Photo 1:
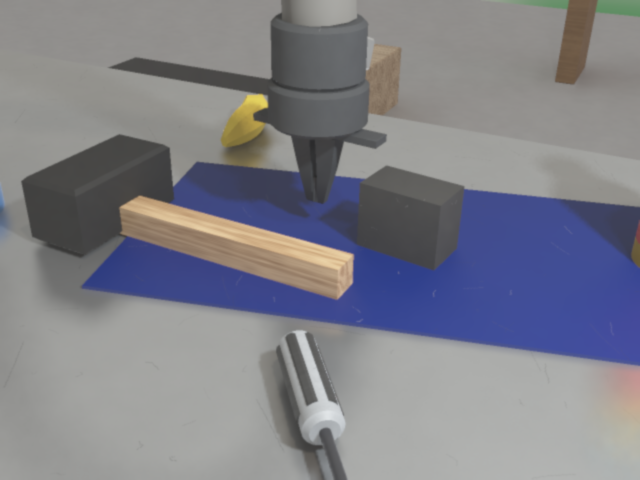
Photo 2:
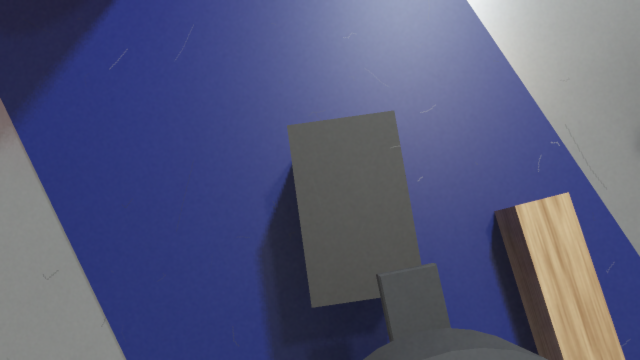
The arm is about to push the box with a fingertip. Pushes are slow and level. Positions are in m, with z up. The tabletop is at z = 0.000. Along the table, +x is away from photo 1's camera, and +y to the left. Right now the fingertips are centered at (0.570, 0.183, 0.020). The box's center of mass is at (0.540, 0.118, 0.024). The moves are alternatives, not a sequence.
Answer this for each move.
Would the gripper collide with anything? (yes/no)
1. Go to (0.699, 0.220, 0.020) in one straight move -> no
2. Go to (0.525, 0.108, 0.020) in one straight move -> yes
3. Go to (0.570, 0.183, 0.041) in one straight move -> no
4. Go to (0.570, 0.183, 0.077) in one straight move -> no
